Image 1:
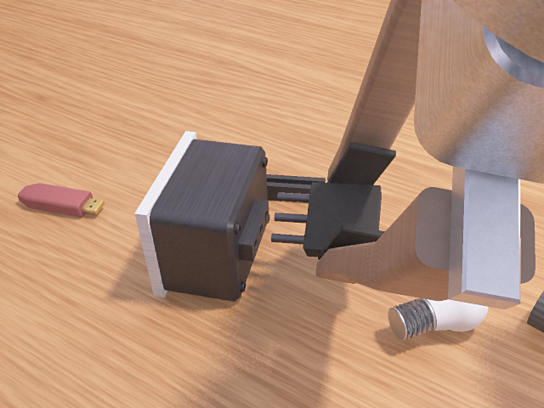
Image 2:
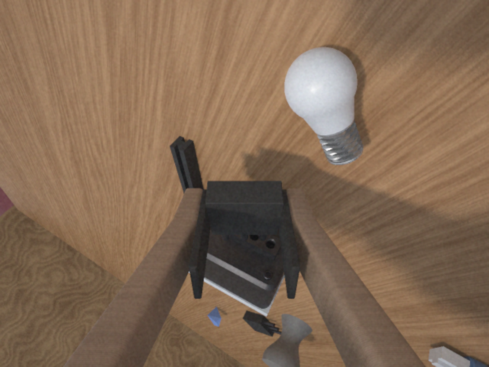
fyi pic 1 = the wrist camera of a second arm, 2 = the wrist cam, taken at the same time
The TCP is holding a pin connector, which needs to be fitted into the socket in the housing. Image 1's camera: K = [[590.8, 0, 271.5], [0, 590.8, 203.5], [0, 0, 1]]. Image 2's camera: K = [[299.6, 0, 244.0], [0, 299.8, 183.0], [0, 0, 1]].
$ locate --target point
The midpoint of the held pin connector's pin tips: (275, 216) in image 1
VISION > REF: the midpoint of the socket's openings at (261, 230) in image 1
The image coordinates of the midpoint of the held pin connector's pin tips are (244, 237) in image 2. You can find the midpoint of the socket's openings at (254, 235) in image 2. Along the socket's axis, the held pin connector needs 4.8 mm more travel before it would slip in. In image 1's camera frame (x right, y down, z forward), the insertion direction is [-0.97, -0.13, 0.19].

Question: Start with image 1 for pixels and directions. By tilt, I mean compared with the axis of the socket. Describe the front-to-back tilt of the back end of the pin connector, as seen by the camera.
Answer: Leaning toward the camera
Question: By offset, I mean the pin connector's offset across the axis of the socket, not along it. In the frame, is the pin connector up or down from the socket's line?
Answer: It's up from the line in the frame.
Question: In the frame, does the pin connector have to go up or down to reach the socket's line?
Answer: It has to go down in the frame.
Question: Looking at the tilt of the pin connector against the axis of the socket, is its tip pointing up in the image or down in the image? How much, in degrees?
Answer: 4 deg down
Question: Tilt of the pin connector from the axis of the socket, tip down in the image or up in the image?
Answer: down
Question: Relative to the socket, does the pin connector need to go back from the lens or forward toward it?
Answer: Back from the lens, 1.6 mm.
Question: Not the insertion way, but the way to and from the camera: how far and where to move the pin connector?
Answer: 1.6 mm farther from the camera
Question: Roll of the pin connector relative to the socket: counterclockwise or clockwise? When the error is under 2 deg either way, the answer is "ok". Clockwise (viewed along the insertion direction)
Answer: counterclockwise
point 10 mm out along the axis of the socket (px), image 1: (287, 234)
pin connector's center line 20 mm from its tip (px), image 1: (329, 220)
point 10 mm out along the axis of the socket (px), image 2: (256, 224)
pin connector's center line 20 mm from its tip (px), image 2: (244, 215)
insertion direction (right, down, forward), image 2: [-0.05, 0.61, 0.79]
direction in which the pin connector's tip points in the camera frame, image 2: [0.00, 0.55, 0.83]
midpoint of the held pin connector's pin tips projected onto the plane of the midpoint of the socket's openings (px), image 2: (243, 242)
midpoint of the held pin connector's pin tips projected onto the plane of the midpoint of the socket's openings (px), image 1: (262, 215)
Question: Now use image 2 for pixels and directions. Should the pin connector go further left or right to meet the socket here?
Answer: right
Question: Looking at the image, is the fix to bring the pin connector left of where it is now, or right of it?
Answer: The fix is to bring it right.
